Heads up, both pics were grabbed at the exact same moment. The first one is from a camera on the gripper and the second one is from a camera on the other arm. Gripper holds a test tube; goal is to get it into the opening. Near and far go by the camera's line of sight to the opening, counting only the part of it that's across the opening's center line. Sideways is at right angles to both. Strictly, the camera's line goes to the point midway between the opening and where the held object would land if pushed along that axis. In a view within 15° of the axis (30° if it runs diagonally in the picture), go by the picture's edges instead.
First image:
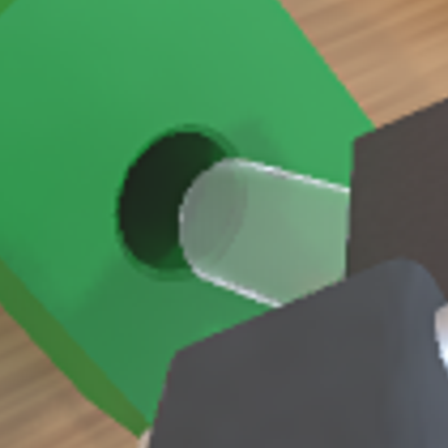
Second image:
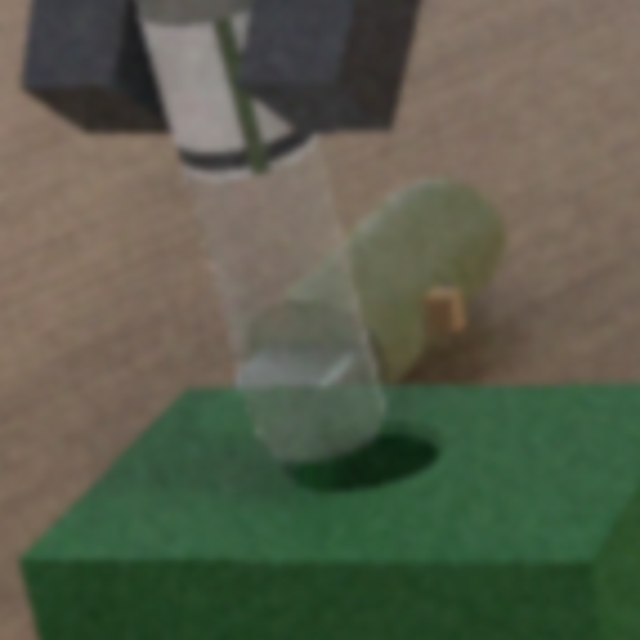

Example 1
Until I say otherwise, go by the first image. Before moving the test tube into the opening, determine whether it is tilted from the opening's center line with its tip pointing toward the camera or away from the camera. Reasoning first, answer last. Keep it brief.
Tip at (223, 218)
10 mm back along its center line: (291, 241)
If it were straight, that would be at (284, 245)
The difference has a component of 5.1 px away from the camera
At about 9.84 px/mm, that's 5.1 / 9.84 = 0.5 mm
Its tail end leans asin(0.5 / 10) = 3° that way, so its tip points toward the camera
Answer: toward

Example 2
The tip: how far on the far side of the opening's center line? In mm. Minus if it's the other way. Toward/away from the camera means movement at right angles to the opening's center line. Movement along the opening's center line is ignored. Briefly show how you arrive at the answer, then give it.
The first image: tip at (223, 218), opening at (182, 202)
The second image: tip at (323, 432), opening at (364, 455)
Let g be the gap along the axis, d the offset away from the first image's camera, and s the offset downward in the first image
s ≈ -0.2 mm
In the first image it looks 3.8 mm out along the axis: 0.53 g + 0.85 d = 3.8
In the second image it looks 2.4 mm out along the axis: 0.92 g + 0.03 d + 0.39 s = 2.4
Solving: g = 2.6 mm, d = 2.8 mm
Answer: 2.8

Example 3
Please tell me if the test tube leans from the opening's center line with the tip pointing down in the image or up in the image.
down
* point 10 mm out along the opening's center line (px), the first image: (240, 228)
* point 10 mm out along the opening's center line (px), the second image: (343, 342)
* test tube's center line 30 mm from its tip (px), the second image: (232, 87)
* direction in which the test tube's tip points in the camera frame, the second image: [0.14, 0.87, 0.48]
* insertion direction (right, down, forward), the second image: [0.10, 0.90, 0.43]
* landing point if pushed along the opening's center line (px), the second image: (329, 462)
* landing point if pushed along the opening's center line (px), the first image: (208, 211)
